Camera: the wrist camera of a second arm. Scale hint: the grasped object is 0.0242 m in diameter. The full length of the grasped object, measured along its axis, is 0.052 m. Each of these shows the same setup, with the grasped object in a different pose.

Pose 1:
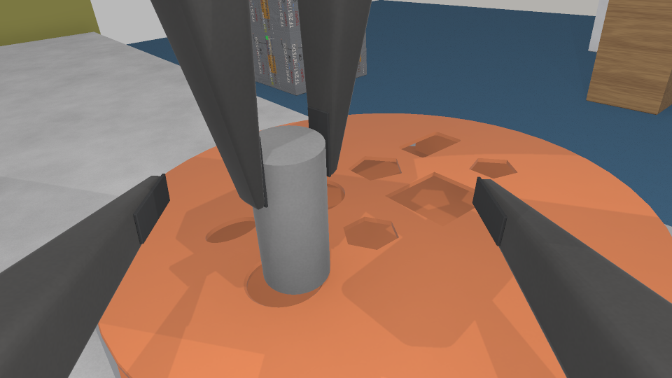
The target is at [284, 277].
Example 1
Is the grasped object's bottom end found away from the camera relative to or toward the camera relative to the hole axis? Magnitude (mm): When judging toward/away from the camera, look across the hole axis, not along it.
Away, 1.1 mm

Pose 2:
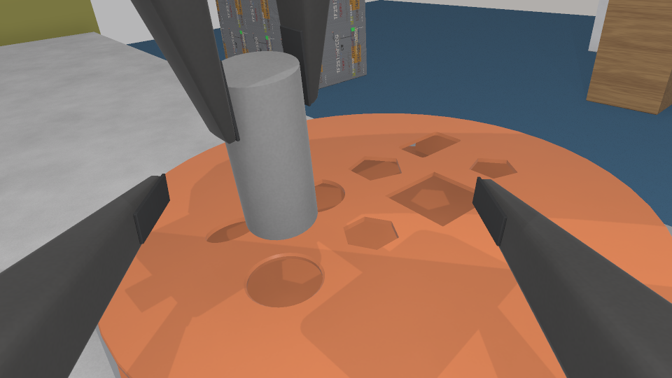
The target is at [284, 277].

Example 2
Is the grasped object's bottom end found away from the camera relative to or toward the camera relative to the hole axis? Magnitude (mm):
Away, 1.4 mm

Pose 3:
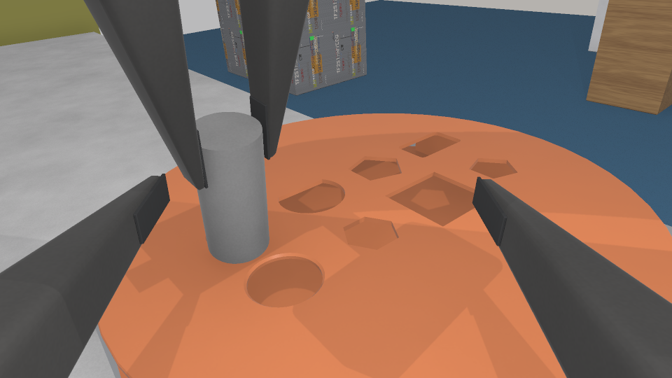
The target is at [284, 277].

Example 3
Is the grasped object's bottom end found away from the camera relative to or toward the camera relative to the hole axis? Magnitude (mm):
Away, 25.2 mm
